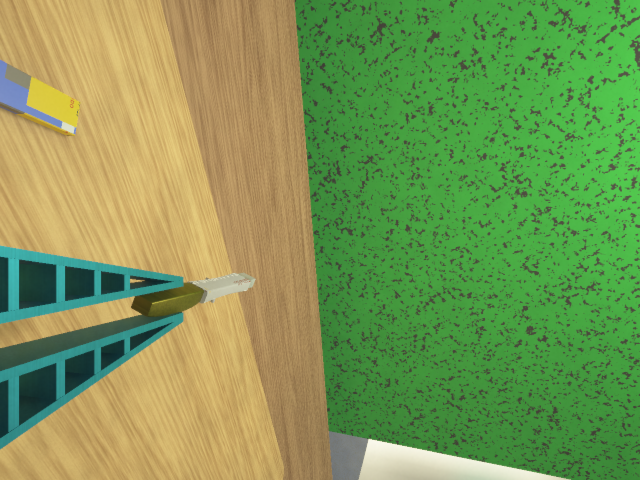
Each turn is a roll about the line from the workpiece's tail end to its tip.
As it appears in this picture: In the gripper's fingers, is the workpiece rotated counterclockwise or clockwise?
clockwise
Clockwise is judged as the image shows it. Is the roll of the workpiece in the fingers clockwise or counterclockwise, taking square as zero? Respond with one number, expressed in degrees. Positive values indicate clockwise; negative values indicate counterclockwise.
24
